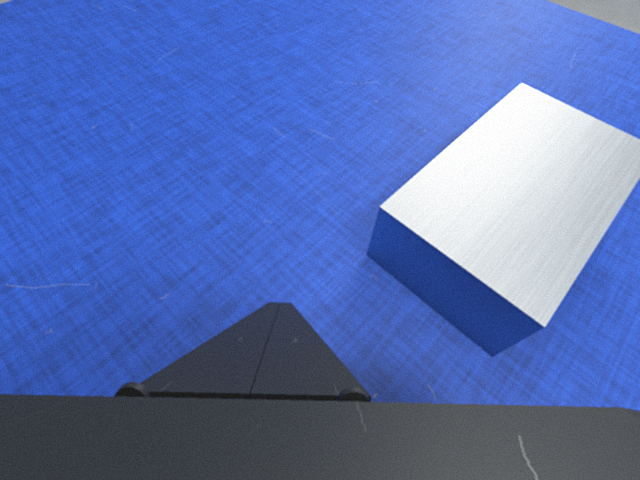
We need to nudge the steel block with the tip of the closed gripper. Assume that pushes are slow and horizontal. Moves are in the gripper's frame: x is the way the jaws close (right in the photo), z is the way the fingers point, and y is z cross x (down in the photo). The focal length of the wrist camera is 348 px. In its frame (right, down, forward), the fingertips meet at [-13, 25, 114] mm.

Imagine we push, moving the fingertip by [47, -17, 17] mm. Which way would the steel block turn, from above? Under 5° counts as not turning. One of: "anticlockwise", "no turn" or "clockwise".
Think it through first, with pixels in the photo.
The push goes from [280, 316] to [413, 255].
In the photo, it goes mostly right.
The center of mass is at [508, 202]. Projected to the push's height, it's at [495, 220].
The push's line passes through the center of mass.
Pushing right, through the center of mass, slides it with almost no turn.
Answer: no turn
